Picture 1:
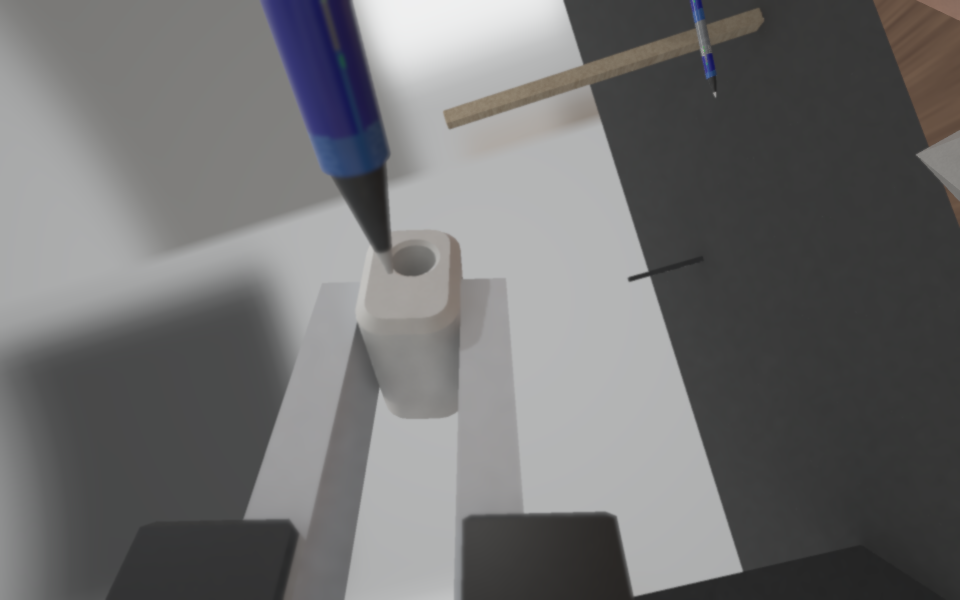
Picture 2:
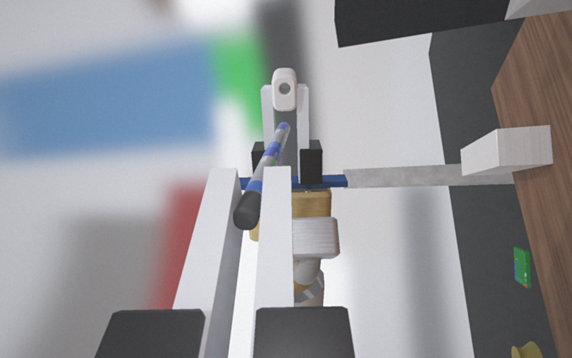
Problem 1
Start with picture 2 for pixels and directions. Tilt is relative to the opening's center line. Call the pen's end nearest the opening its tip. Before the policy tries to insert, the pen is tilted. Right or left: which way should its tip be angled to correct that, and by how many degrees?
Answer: Left, 5 degrees

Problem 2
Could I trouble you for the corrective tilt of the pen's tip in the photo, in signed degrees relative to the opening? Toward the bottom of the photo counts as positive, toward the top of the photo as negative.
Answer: -6°

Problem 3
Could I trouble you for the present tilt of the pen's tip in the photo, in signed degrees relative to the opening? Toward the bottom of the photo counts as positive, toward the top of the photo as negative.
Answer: +6°

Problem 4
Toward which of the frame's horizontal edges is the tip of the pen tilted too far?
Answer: Toward the bottom edge

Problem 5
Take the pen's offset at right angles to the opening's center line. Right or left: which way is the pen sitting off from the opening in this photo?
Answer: right

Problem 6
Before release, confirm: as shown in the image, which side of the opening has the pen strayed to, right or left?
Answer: Right

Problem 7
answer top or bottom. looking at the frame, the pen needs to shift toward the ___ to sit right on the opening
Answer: top

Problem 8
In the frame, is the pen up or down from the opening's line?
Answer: It's down from the line in the frame.
